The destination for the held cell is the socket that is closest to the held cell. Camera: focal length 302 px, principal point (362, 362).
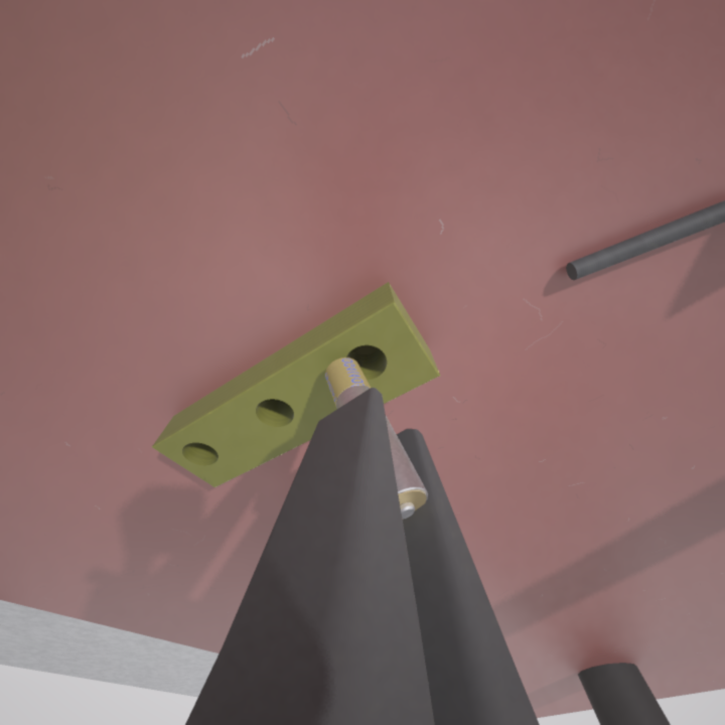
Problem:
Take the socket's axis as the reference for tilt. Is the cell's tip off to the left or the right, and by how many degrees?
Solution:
The left, 17°

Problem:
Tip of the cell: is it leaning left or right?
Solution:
Left.

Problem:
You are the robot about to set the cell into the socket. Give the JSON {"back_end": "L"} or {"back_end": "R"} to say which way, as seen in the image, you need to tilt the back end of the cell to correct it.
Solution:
{"back_end": "L"}

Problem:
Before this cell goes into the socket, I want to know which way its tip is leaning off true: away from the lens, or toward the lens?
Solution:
Toward the lens

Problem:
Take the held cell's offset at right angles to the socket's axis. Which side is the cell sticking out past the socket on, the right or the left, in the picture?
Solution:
left

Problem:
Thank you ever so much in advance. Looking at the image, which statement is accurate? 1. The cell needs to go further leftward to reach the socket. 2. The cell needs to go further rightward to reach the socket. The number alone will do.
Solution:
2

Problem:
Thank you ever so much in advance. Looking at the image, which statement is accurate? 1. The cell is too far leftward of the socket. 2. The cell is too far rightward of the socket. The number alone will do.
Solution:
1

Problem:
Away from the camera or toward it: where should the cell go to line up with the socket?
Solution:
Toward it
